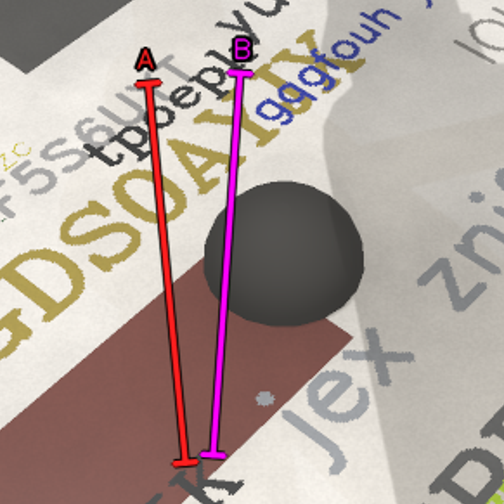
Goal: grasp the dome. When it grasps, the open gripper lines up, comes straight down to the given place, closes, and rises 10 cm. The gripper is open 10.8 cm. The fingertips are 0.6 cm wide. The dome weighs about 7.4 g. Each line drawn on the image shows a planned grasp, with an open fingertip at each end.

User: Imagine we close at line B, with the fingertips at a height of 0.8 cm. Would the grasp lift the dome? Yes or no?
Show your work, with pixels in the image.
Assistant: Open fingertips: [213, 455] and [240, 73]
Way in: clear.
The fingers overlap it by 0.8 cm from their tips.
They meet a corner or a slope.
That's too steep for friction to hold.
Answer: No
